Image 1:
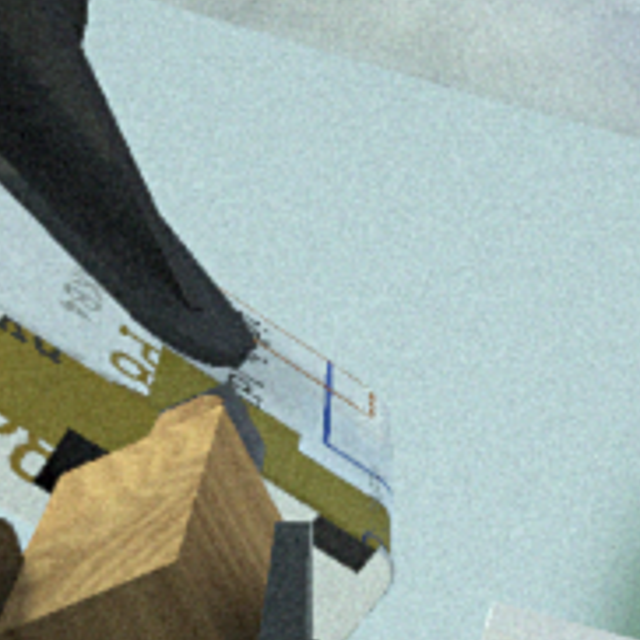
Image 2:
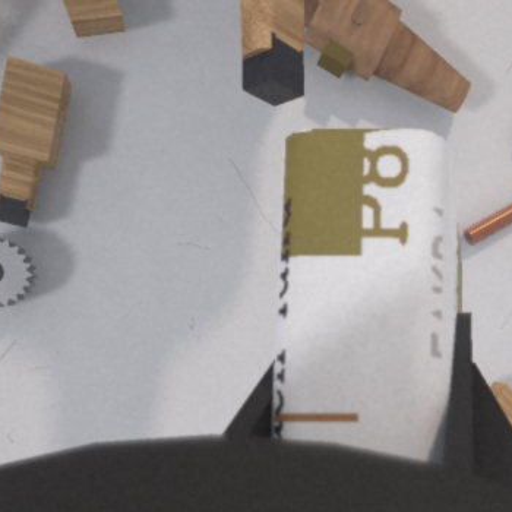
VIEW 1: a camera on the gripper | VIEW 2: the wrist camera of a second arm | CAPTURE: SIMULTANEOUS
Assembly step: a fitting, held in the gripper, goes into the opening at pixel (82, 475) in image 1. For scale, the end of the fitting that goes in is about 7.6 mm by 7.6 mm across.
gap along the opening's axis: 0.0243 m
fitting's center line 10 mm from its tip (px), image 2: (273, 40)
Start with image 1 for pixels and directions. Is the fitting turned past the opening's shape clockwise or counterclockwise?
clockwise
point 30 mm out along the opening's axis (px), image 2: (404, 49)
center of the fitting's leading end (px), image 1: (214, 428)
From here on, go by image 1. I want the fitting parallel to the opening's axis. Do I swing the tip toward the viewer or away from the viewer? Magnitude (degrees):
3° toward
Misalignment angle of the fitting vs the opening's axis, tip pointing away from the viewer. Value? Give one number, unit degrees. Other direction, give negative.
+3
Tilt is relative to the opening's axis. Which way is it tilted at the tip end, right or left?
right
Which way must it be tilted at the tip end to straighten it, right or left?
left
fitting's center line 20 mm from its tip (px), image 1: (189, 510)
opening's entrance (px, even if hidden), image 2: (401, 213)
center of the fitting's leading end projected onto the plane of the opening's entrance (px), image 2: (268, 222)
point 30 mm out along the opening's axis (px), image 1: (37, 606)
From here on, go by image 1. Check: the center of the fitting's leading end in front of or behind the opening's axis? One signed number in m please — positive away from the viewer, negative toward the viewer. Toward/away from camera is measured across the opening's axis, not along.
-0.0215
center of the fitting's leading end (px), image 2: (273, 93)
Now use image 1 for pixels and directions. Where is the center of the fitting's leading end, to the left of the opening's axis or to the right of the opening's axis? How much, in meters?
0.0119 m right
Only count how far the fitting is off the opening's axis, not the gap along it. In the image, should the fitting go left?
Yes
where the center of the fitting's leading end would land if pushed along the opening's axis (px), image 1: (231, 336)
